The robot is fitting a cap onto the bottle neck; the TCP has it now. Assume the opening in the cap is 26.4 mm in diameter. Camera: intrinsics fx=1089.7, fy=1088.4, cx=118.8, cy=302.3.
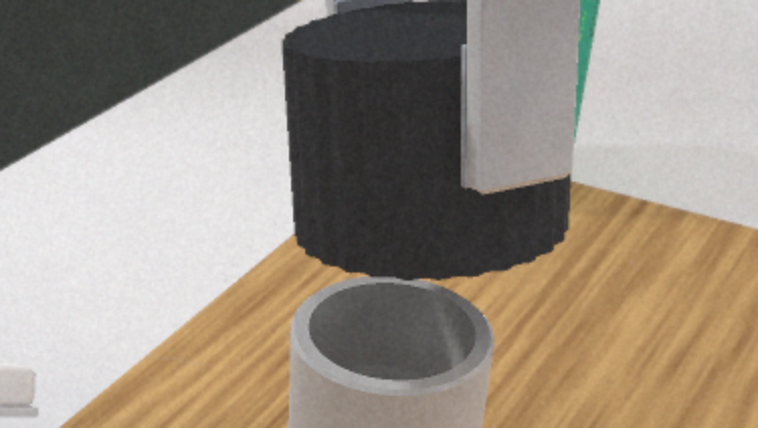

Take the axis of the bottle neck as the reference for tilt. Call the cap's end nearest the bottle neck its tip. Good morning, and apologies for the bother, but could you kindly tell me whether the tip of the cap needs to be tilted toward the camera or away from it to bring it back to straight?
Away
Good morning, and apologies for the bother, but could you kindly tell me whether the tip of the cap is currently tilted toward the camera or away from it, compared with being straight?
Toward
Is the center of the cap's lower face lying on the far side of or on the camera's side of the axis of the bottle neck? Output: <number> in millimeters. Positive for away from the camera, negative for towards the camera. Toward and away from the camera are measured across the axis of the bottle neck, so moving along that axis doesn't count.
2.4
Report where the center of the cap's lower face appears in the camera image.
(427, 226)
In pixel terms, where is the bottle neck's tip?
(390, 328)
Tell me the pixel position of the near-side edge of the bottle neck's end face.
(384, 388)
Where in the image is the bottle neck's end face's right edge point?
(490, 337)
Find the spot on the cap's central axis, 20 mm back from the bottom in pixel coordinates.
(425, 64)
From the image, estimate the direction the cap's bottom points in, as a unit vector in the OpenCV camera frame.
[0.13, 0.90, 0.41]
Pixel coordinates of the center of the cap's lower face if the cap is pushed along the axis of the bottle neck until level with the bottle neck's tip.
(417, 320)
